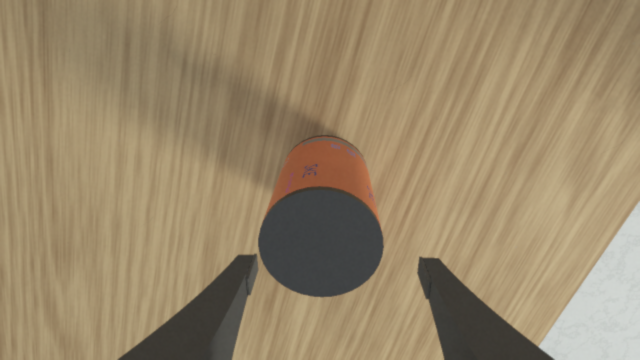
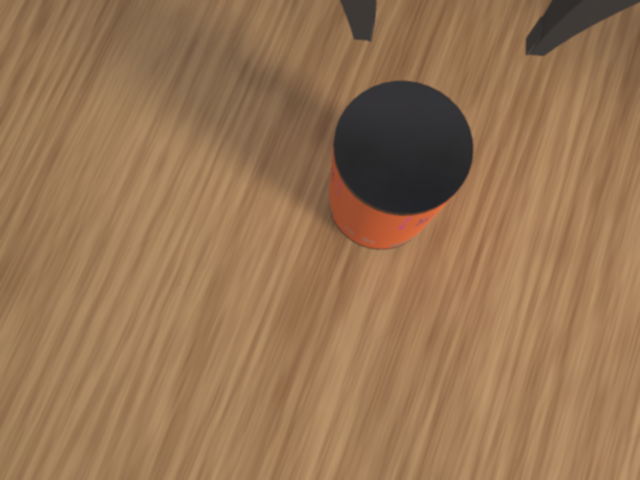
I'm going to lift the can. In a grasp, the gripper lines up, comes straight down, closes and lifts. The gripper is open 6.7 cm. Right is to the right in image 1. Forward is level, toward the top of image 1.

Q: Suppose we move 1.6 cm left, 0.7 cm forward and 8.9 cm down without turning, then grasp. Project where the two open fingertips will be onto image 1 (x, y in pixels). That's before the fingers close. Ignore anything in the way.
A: (259, 169) and (364, 170)

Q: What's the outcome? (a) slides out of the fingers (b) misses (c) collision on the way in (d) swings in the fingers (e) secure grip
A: a

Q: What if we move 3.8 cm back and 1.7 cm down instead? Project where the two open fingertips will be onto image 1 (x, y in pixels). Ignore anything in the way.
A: (269, 304) and (402, 307)

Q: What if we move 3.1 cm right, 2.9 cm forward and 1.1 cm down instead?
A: (332, 190) and (495, 192)
